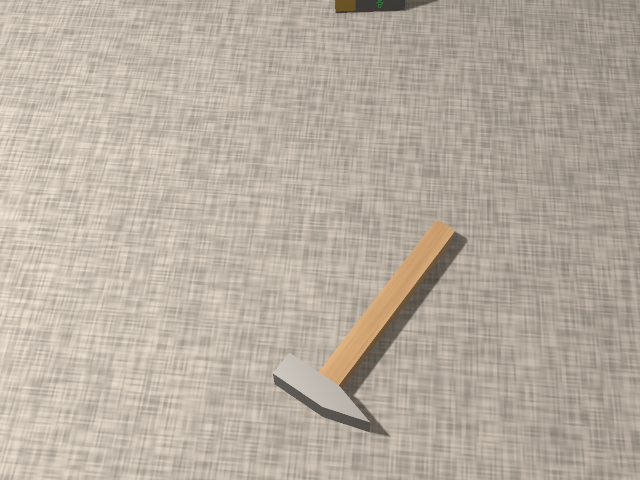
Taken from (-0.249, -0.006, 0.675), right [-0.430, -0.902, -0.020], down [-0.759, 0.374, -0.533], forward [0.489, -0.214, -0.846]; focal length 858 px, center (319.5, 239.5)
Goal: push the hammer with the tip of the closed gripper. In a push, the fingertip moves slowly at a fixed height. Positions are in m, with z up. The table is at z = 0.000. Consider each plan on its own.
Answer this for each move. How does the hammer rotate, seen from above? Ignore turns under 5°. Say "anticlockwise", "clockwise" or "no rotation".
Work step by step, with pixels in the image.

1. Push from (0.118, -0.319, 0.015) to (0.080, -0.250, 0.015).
Center of mass: (325, 380)
Path: (466, 194) to (421, 252)
Looking along the push, its line passes 0.001 m right of the center of mass.
That leaves almost no lever to turn it.
Answer: no rotation

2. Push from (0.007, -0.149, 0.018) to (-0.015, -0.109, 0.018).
Center of mass: (325, 380)
Path: (358, 363) to (326, 405)
Looking along the push, its line passes 0.015 m left of the center of mass.
Pushing on the left turns it clockwise.
Answer: clockwise

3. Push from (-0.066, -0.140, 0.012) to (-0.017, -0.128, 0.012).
Center of mass: (325, 380)
Path: (389, 447) to (348, 401)
Looking along the push, its line passes 0.002 m right of the center of mass.
That leaves almost no lever to turn it.
Answer: no rotation
